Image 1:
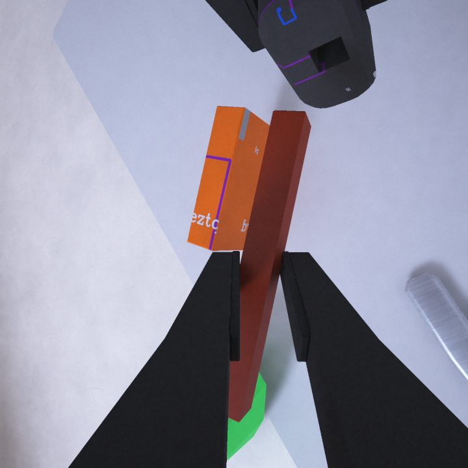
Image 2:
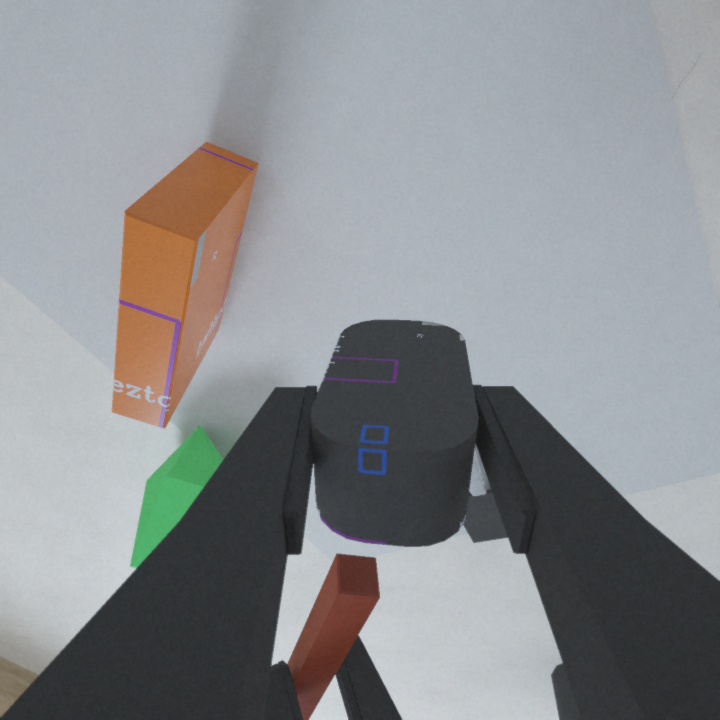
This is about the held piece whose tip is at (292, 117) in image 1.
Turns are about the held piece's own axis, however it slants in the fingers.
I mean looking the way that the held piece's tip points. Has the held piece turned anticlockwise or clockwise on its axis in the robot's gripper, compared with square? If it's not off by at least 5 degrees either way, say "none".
anticlockwise

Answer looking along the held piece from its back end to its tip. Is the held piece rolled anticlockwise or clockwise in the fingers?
anticlockwise

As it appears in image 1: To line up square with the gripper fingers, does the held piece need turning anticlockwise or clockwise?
clockwise
